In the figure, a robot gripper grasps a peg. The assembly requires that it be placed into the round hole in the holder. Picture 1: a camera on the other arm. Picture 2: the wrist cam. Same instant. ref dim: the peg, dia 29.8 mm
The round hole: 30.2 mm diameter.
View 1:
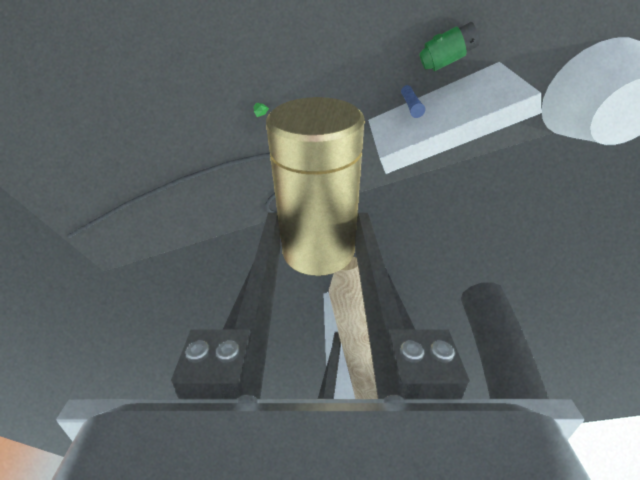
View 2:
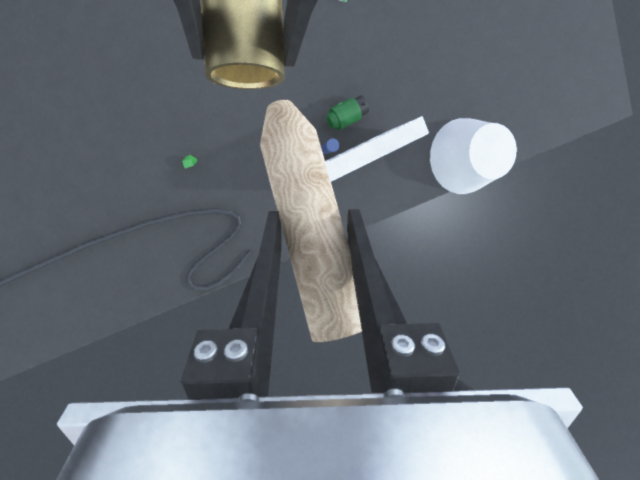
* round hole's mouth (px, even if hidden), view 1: (318, 247)
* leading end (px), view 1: (348, 263)
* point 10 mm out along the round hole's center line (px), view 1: (318, 260)
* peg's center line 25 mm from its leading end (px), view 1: (355, 297)
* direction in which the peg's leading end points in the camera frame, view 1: [-0.22, -0.87, -0.45]
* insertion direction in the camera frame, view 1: [-0.02, -0.74, -0.68]
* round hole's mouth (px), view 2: (245, 77)
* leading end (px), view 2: (279, 107)
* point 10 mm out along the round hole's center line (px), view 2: (246, 98)
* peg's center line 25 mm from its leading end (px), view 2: (291, 151)
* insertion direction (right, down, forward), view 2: [-0.02, -0.99, -0.11]
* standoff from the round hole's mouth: 13.8 mm
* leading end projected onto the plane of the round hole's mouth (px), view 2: (278, 79)
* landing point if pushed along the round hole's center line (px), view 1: (349, 246)

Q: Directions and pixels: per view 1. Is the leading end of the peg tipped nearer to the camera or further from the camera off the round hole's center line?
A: further

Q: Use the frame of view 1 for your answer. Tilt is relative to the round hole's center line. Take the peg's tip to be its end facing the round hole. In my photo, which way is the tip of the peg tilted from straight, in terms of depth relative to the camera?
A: Away from the camera

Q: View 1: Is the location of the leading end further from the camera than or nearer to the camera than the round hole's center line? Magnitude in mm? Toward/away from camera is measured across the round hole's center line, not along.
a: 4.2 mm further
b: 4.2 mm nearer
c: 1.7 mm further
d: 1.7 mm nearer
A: c

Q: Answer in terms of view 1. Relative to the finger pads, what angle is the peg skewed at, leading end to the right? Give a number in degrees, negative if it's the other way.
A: -13.8

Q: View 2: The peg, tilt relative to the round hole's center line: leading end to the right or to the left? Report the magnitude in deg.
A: left, 12.1°
